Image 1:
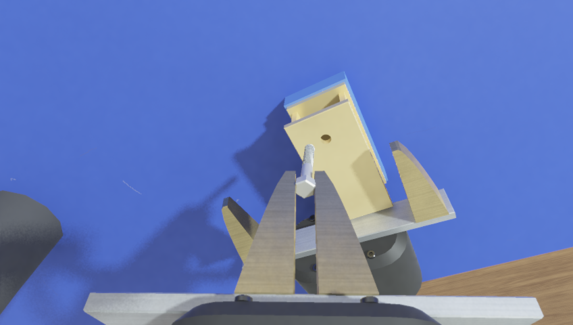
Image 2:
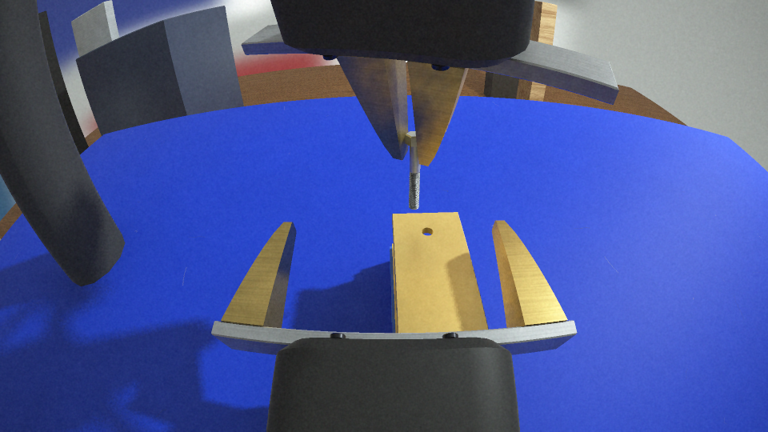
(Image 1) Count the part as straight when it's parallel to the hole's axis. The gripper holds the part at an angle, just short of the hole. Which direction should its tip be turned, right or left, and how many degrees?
Left, 2.4 degrees

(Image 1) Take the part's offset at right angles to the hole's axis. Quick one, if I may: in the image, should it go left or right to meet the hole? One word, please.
right

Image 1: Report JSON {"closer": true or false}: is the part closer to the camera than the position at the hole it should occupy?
{"closer": true}

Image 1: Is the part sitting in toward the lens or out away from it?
in

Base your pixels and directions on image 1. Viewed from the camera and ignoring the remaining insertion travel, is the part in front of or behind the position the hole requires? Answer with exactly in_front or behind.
in_front

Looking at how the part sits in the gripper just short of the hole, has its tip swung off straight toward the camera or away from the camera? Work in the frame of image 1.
Its tip has swung 5.5° away from the camera.
